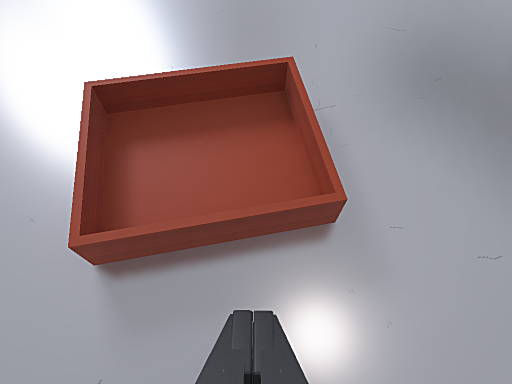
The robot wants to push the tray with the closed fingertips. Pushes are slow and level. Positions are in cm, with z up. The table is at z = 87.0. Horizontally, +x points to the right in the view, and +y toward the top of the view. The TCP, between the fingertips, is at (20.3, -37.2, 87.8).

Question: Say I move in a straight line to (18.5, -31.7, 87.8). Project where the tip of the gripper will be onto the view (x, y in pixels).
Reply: (215, 200)

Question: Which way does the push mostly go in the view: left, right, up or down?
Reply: up

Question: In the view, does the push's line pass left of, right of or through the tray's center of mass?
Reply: Through it

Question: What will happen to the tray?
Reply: It slides along with almost no turn.

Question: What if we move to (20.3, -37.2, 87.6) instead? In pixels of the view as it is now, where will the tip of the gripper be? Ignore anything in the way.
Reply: (252, 325)
